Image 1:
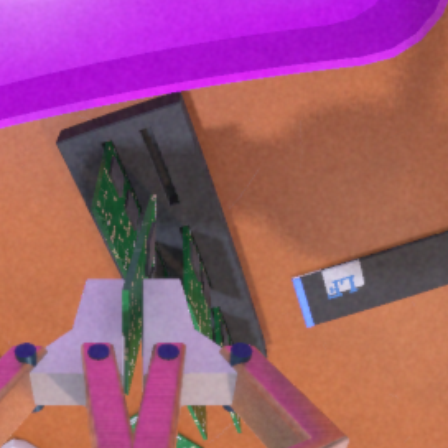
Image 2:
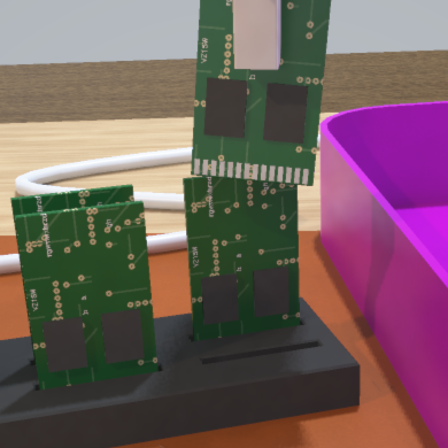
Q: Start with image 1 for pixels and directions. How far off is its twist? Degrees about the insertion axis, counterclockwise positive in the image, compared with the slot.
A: -21

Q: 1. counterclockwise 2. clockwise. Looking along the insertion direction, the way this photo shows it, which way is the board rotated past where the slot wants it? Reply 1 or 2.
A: 2

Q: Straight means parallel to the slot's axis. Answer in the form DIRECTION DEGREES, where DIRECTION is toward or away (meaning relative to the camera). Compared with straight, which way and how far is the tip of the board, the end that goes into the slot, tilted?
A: away 6

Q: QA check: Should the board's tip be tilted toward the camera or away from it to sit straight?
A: The tip should be tilted 6° toward the camera.

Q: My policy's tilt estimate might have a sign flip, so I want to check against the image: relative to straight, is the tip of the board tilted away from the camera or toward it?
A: The tip is tilted away from the camera.

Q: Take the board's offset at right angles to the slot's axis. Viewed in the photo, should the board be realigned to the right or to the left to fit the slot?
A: Right

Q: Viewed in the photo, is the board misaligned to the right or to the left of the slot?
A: Left

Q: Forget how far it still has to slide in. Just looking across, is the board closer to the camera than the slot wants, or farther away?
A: farther away

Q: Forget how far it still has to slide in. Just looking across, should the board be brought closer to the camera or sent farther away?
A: closer

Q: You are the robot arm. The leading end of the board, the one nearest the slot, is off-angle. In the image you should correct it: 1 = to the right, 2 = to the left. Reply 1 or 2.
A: 2

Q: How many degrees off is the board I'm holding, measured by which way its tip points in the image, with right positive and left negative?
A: 5°

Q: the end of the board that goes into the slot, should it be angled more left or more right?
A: left
